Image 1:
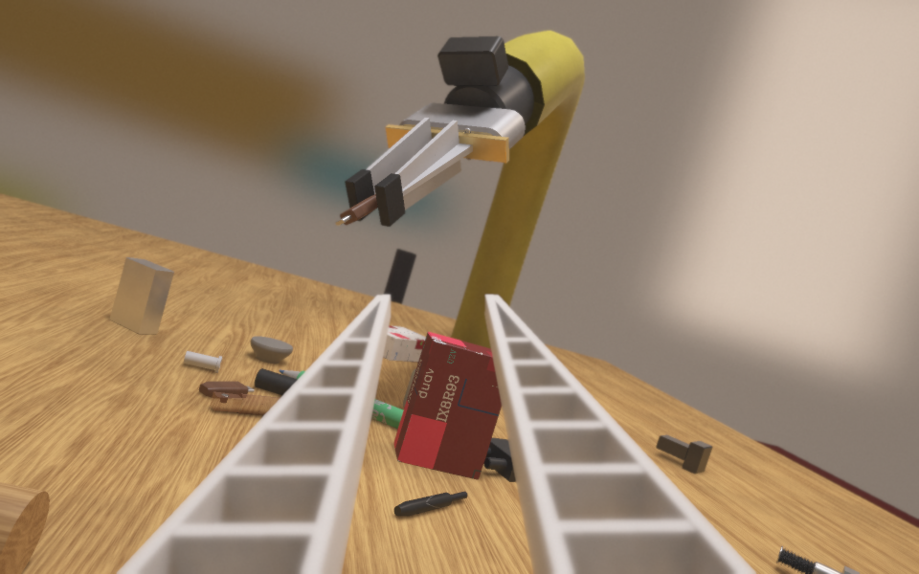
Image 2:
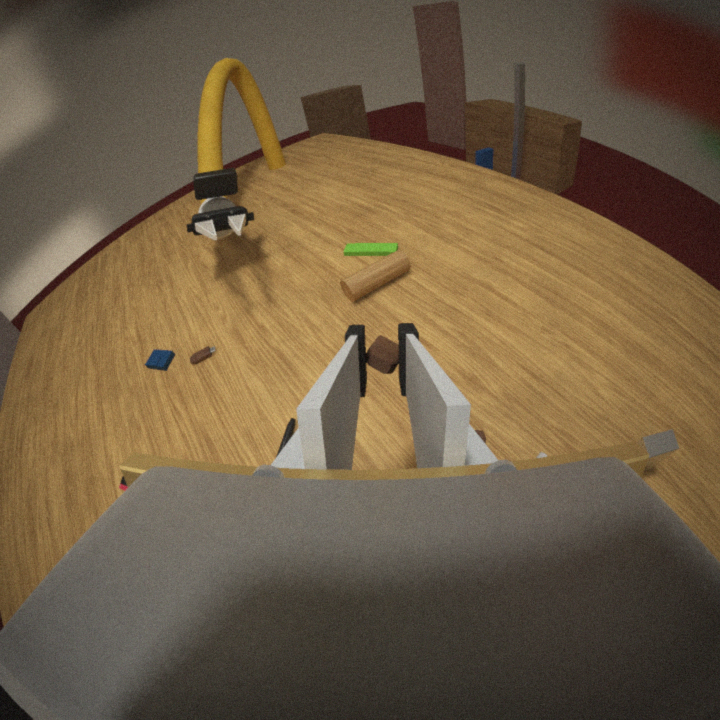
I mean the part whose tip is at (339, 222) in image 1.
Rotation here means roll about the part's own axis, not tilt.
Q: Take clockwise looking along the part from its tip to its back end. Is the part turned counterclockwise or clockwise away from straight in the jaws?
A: counterclockwise
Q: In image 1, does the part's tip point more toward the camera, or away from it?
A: toward
